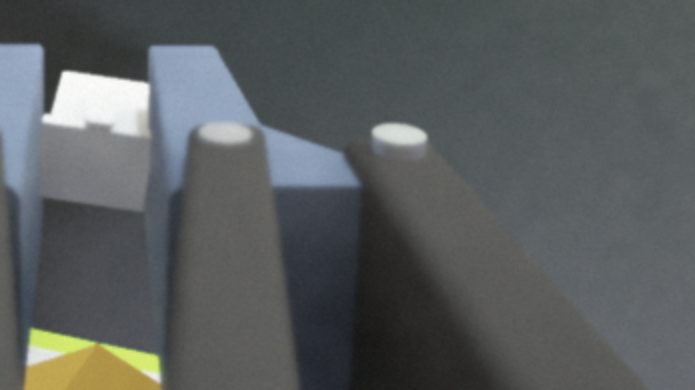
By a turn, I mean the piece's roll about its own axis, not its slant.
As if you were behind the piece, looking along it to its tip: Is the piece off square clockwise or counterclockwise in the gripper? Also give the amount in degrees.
7 deg clockwise

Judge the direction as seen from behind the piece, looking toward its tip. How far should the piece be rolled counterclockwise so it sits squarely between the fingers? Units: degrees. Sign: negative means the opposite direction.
7
